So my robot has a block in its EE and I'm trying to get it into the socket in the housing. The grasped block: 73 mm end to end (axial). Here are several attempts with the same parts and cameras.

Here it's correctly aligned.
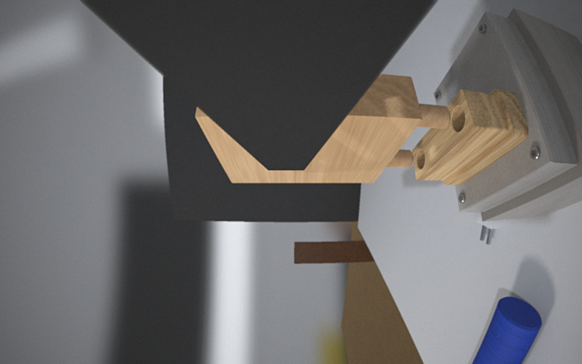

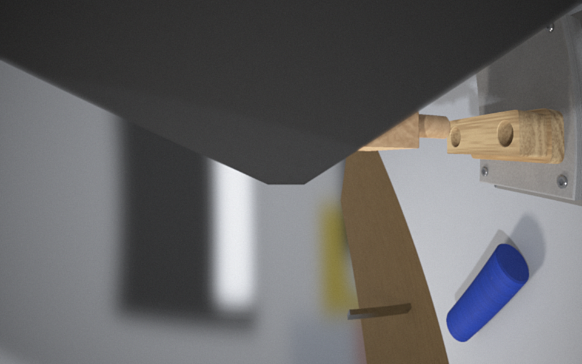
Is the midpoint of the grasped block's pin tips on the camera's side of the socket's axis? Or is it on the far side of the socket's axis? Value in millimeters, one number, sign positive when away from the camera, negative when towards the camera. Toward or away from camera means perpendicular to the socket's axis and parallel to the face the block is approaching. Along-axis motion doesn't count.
7.0
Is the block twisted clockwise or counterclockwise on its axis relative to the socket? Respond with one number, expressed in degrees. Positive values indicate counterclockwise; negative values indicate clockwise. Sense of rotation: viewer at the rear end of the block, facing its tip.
1
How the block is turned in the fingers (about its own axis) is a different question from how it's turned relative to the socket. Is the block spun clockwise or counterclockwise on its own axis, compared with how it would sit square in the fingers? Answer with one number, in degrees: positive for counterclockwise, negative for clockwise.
-25
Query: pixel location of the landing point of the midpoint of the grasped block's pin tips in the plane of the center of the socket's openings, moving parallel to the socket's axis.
[467, 133]
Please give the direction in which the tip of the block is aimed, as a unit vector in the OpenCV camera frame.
[1.00, 0.00, 0.00]

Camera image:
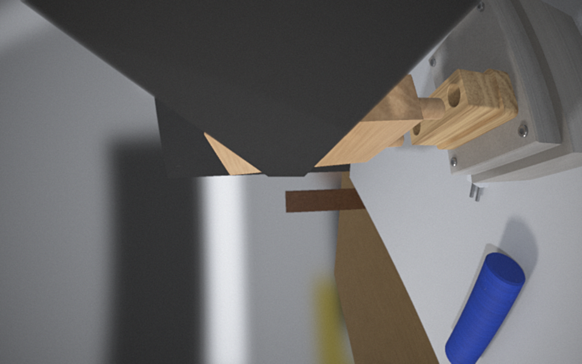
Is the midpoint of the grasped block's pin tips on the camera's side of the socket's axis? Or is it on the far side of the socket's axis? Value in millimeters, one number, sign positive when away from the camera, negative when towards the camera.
-1.8
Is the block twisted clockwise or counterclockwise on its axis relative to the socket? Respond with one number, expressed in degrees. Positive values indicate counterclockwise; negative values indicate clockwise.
0
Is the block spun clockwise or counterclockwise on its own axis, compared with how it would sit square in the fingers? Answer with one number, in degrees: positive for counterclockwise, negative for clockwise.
-10
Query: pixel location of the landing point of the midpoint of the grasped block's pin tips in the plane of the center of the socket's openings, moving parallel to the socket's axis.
[434, 125]
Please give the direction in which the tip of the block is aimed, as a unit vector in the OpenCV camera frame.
[0.99, -0.10, 0.10]
